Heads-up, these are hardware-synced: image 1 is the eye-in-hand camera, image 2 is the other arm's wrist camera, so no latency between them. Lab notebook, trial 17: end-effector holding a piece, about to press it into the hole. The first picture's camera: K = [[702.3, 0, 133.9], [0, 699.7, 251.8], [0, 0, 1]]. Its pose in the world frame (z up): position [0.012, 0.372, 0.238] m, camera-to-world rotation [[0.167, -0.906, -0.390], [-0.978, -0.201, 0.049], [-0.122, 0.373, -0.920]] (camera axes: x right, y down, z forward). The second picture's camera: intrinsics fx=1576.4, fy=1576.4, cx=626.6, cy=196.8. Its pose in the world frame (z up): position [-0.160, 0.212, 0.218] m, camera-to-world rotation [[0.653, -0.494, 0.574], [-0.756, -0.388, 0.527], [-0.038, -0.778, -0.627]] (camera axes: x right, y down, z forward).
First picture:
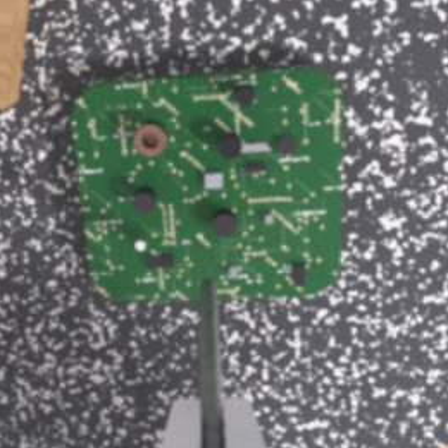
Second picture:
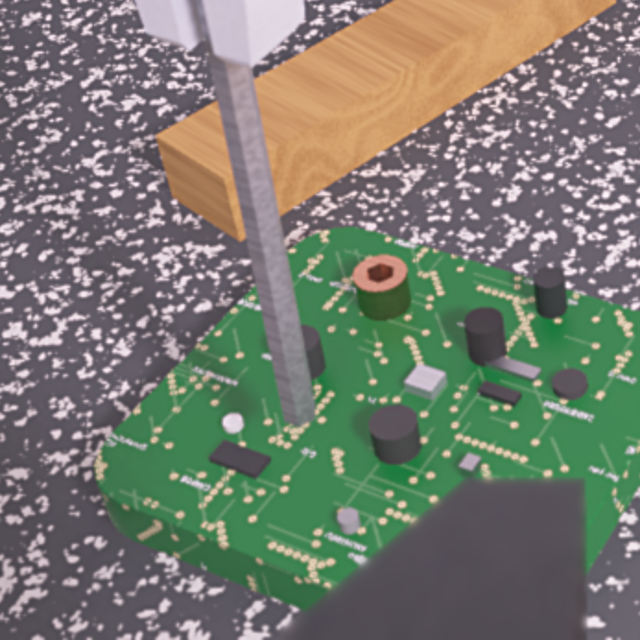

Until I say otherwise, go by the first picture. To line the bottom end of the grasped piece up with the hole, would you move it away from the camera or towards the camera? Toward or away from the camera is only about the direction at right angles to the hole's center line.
Towards
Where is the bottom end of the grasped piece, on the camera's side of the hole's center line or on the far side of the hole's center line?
Far side
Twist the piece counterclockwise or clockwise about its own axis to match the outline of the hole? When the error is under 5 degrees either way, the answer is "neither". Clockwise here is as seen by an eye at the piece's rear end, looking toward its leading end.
neither
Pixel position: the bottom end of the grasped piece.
(208, 284)
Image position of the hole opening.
(150, 140)
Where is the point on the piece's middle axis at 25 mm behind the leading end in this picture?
(209, 324)
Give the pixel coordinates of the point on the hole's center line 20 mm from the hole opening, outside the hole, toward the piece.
(142, 157)
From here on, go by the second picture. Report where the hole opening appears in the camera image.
(379, 273)
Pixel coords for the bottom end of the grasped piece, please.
(300, 415)
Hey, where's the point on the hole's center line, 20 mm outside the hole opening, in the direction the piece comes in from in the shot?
(363, 182)
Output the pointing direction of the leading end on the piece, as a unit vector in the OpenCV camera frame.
[0.00, 0.77, 0.64]
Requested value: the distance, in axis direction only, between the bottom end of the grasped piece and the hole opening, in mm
11.1
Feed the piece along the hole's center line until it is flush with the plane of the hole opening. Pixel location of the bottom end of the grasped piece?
(312, 466)
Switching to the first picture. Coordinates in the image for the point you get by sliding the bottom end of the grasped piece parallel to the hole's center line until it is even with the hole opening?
(209, 269)
